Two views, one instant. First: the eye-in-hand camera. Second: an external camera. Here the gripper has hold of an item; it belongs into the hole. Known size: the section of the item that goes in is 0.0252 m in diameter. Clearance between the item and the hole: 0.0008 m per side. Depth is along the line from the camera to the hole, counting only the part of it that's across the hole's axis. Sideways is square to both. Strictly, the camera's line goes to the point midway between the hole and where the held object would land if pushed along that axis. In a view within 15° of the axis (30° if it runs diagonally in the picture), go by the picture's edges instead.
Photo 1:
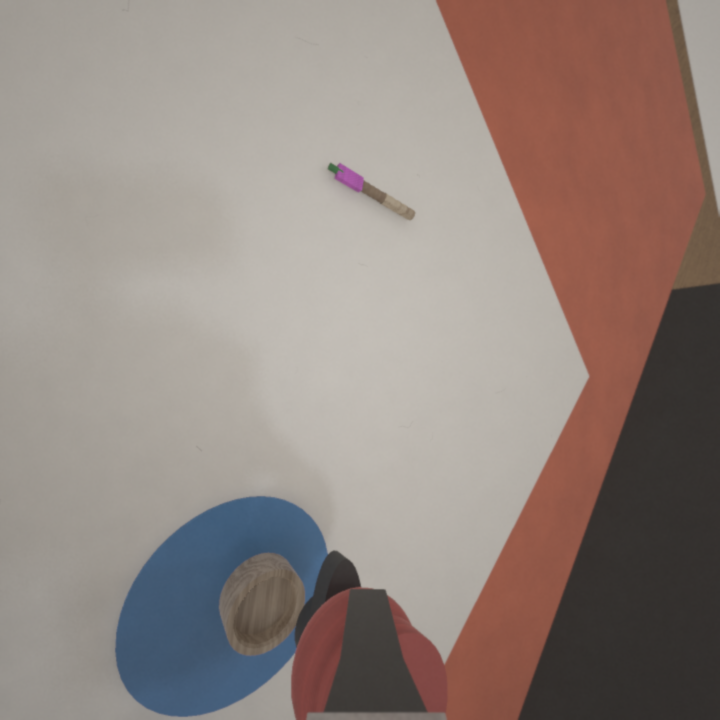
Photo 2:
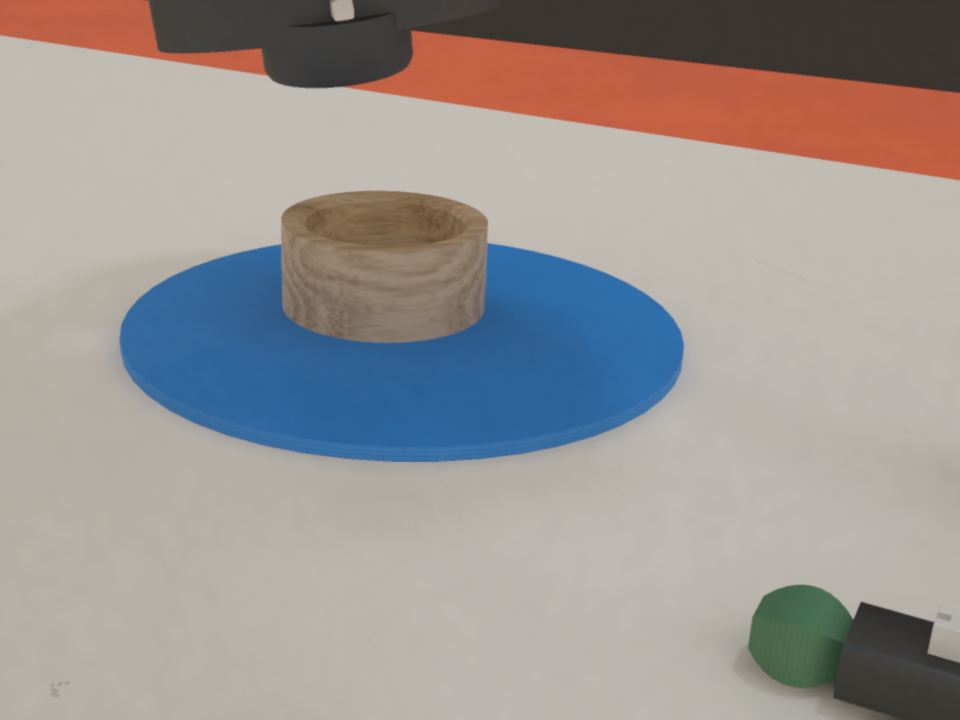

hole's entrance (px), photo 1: [268, 611]
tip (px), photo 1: [323, 622]
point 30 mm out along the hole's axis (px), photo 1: [295, 664]
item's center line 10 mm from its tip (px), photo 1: [334, 636]
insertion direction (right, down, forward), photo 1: [-0.55, 0.00, 0.84]
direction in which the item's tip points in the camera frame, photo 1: [-0.51, 0.14, 0.85]
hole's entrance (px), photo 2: [385, 218]
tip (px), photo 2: [339, 67]
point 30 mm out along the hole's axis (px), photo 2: [388, 35]
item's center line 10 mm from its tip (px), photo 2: [332, 7]
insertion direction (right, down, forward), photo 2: [-0.04, 0.92, 0.39]
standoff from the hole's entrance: 22 mm
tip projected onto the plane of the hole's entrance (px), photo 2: [339, 195]
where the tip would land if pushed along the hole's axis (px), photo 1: [301, 590]
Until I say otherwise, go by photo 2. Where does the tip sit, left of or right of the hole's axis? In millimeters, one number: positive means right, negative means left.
-8
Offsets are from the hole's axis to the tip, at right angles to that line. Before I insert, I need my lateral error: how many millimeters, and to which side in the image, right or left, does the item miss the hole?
8 mm, left
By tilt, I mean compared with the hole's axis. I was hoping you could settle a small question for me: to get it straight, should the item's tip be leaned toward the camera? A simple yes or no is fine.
Yes
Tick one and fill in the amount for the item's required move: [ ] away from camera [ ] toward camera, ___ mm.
Toward camera, 13 mm
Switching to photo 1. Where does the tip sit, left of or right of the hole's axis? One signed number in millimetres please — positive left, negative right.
-15
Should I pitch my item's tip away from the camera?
No.
